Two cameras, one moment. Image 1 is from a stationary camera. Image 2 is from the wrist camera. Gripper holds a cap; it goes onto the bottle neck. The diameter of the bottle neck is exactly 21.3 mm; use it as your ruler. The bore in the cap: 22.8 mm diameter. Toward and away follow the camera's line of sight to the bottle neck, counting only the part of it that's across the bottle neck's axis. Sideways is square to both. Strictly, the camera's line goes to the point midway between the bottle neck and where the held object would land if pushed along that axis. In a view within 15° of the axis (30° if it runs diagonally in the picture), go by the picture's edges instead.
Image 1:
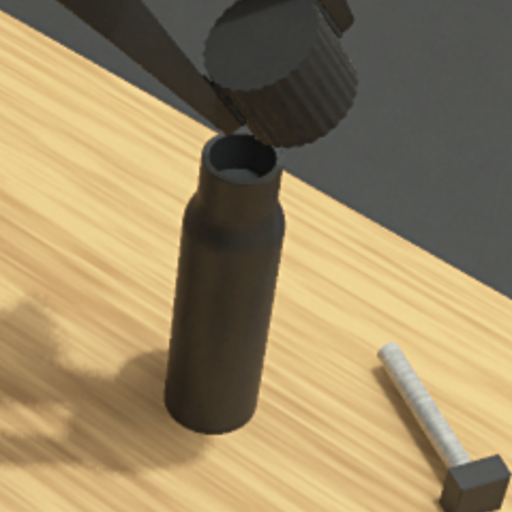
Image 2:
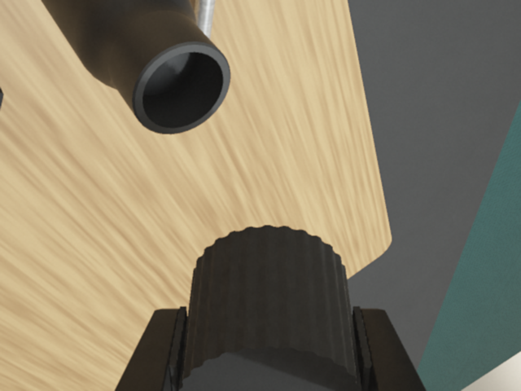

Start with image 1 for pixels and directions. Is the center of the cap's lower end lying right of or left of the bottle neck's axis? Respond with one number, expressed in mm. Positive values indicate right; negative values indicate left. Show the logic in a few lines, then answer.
Leading end at [301, 97], bottle neck at [242, 156]
Gap along the axis ≈ 35.1 mm
Pushed straight on, it lands at [284, 204]
Its miss has a component of 47.7 px right
Scale that way ≈ 3.99 px/mm
Offset = 47.7 / 3.99 = 12.0 mm
=> 12.0
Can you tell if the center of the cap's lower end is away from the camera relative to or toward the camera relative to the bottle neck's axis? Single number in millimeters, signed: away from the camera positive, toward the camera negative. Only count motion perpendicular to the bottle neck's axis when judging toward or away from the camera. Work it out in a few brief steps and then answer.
Image 1: leading end at [301, 97], bottle neck at [242, 156]
Image 2: leading end at [269, 280], bottle neck at [184, 91]
Let g be the gap along the axis, d the offset away from image 1's camera, and s the offset to the right in image 1
s ≈ 12.0 mm
In image 1 it looks 15.3 mm out along the axis: 0.74 g + 0.67 d - 0.01 s = 15.3
In image 2 it looks -9.5 mm across the axis (right is positive): 0.92 d + 0.4 s = -9.5
Solving: g = 34.9 mm, d = -15.5 mm
=> -15.5
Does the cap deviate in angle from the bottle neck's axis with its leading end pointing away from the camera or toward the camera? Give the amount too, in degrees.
away, 16 degrees
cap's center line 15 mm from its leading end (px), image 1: [276, 61]
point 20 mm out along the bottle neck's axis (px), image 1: [250, 96]
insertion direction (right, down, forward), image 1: [0.02, 0.63, 0.77]
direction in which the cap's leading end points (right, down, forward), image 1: [0.51, 0.42, 0.75]
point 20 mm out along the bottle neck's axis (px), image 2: [232, 152]
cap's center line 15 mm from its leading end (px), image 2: [269, 348]
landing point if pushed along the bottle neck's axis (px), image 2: [187, 164]
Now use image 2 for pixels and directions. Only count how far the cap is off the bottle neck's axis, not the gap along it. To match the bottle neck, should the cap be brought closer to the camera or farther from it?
Closer
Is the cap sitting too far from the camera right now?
Yes
